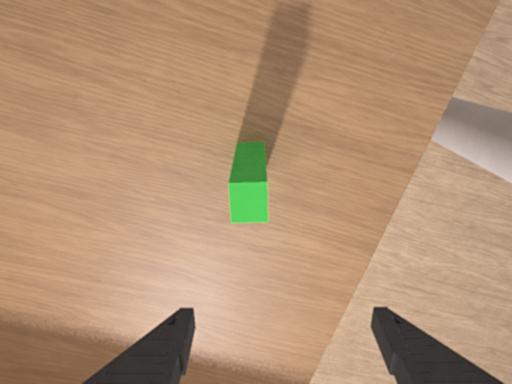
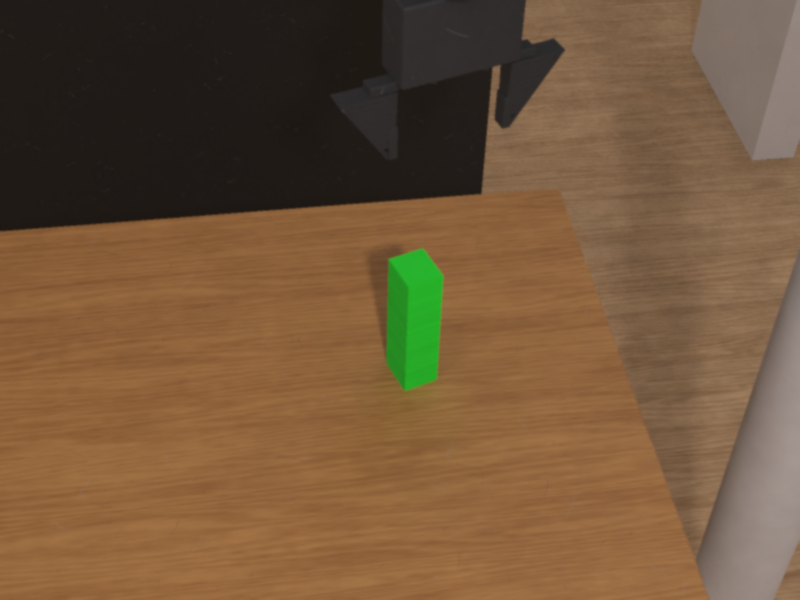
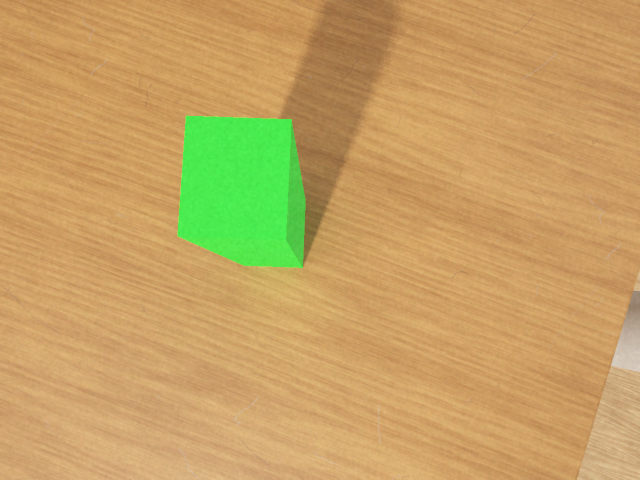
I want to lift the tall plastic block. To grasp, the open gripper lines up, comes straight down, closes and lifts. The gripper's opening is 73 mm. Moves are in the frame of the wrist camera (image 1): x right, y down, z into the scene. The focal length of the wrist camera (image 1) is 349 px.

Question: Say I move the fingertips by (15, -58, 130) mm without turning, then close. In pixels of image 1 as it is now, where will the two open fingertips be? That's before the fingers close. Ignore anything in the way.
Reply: (243, 184) and (336, 184)

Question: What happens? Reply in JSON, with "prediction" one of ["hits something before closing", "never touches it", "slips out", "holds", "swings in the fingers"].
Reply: {"prediction": "hits something before closing"}

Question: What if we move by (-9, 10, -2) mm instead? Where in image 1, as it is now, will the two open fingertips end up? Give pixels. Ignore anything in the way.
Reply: (171, 344) and (351, 343)

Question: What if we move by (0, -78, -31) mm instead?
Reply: (178, 111) and (402, 109)

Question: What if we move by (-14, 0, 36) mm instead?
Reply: (180, 292) and (321, 291)

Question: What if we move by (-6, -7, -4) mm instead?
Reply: (178, 302) and (359, 301)
